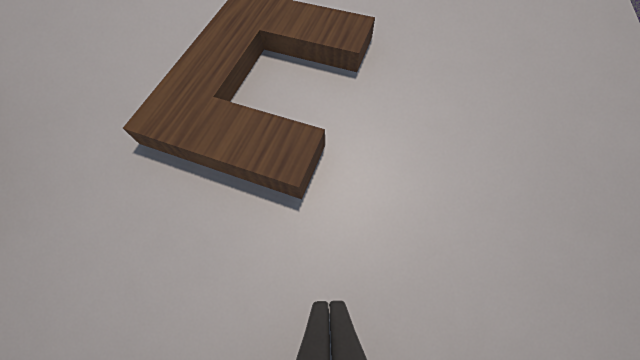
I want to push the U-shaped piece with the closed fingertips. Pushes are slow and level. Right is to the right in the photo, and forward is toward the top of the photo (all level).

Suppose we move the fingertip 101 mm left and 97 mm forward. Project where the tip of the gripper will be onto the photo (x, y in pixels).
[127, 99]

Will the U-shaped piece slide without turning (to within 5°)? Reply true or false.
false

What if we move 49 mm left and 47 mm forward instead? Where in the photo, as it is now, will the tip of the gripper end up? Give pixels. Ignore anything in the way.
[210, 187]

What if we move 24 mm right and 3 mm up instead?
[400, 309]

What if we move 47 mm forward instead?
[327, 186]
